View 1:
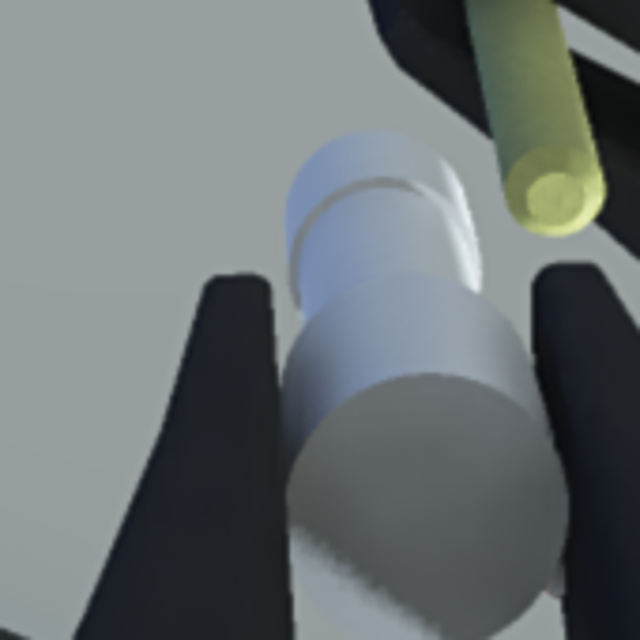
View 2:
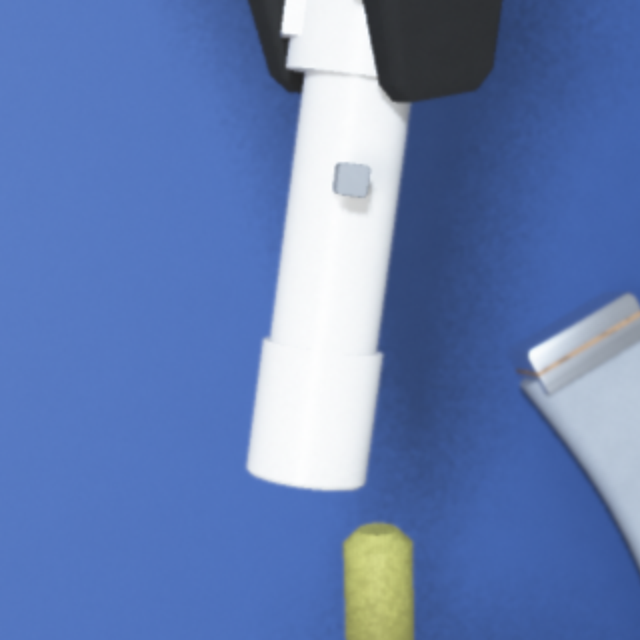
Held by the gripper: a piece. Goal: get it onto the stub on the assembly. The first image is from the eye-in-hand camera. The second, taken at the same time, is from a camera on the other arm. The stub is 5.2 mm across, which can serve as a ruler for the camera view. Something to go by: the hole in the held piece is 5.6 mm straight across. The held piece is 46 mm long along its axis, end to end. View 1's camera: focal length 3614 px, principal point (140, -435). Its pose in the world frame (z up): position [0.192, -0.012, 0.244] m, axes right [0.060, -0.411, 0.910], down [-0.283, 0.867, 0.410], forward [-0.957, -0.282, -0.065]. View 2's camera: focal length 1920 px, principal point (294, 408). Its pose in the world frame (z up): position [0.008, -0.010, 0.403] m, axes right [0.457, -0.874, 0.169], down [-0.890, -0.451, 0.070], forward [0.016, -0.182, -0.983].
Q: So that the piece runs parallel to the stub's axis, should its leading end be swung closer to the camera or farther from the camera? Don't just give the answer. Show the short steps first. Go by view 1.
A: If it were straight, the piece would be seen about 26° from end-on
It's seen about 15° from end-on
Its back end leans 26 - 15 = 11° closer to the camera, so its leading end points farther from the camera
Answer: Closer

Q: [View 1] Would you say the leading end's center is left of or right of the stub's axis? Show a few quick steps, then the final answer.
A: Leading end at (375, 217), stub at (556, 199)
Gap along the axis ≈ 1.8 mm
Pushed straight on, it lands at (373, 202)
Its miss has a component of 180.7 px left
Scale that way ≈ 19.36 px/mm
Offset = 180.7 / 19.36 = 9.3 mm
Answer: Left

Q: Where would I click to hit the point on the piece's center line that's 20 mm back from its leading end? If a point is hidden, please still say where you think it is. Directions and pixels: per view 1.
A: (394, 327)

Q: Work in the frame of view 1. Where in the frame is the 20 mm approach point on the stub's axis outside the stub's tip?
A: (600, 388)

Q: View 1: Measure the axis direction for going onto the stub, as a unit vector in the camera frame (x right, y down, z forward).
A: [0.01, -0.27, 0.96]

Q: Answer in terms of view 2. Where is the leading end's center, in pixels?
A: (305, 478)

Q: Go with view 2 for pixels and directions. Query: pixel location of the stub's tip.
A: (377, 529)

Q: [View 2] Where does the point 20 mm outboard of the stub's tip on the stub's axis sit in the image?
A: (372, 263)

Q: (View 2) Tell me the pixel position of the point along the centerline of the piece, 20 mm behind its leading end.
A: (339, 223)

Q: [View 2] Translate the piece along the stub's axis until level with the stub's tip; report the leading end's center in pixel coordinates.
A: (306, 500)

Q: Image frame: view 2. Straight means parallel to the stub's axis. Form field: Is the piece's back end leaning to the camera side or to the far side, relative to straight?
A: The back end leans 7° to the far side.

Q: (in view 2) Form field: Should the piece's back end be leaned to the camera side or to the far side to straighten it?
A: The back end should be leaned 7° to the camera side.
